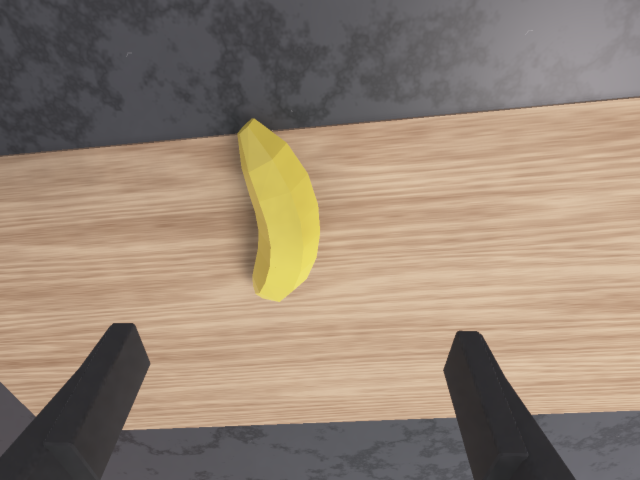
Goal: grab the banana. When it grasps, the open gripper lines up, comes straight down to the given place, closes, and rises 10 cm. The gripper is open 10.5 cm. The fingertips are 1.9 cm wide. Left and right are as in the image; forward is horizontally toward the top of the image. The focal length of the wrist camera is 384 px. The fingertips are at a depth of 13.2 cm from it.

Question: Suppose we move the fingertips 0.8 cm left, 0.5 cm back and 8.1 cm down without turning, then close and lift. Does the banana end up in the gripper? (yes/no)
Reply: yes

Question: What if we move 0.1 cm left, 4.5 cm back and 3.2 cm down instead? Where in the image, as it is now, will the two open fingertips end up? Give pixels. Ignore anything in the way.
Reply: (193, 350) and (412, 355)
